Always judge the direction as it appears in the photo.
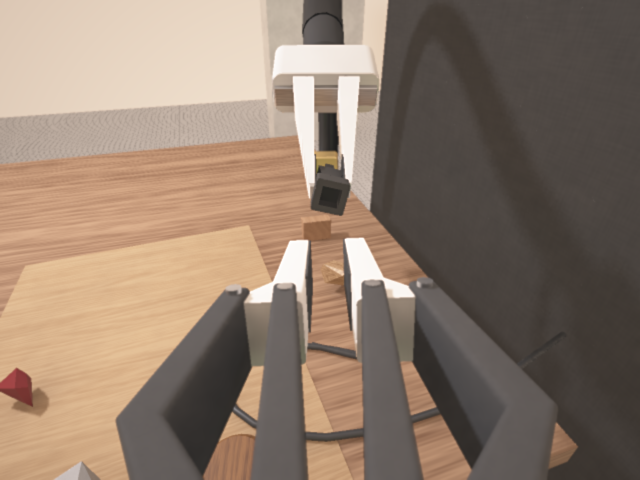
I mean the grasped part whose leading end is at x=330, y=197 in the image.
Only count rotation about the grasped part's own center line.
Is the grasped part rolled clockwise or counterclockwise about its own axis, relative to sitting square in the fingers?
clockwise
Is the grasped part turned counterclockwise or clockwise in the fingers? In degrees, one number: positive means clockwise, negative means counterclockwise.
13
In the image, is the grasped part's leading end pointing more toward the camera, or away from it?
toward
